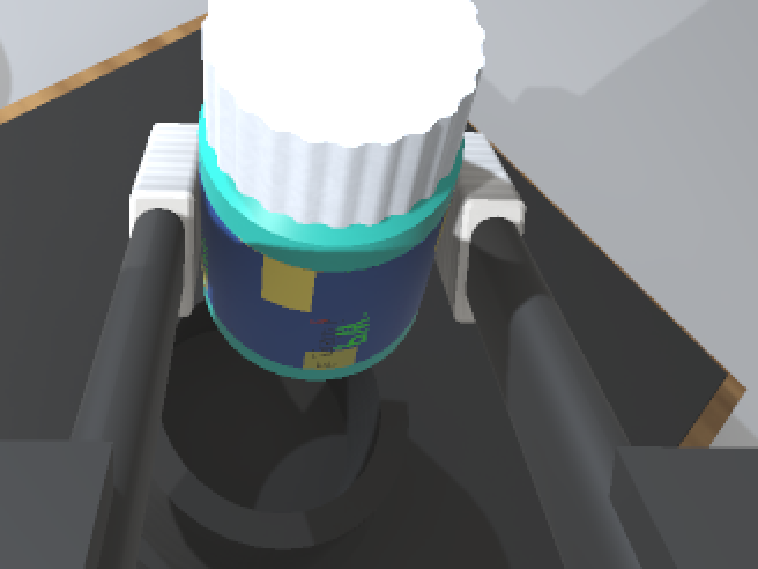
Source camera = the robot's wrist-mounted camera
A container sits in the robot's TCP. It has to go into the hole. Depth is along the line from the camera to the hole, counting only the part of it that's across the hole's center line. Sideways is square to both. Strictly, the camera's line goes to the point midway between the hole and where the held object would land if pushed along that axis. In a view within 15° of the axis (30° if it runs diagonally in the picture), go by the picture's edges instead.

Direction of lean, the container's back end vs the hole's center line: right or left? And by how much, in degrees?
Left, 12°
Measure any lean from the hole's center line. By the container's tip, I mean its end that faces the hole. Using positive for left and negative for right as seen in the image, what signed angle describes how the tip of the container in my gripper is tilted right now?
-12°
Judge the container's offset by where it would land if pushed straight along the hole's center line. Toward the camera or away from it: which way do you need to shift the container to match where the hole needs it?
Toward
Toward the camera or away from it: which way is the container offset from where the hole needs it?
Away
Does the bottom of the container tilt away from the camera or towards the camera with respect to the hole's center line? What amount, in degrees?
Away, 11°
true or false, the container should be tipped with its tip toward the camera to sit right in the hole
true
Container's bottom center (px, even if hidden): (312, 282)
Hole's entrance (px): (272, 391)
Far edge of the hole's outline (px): (326, 310)
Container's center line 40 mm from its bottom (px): (340, 63)
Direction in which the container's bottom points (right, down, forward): [-0.08, 0.65, 0.75]
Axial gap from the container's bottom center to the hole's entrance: 14.6 mm
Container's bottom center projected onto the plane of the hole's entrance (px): (273, 340)
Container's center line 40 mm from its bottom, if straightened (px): (459, 61)
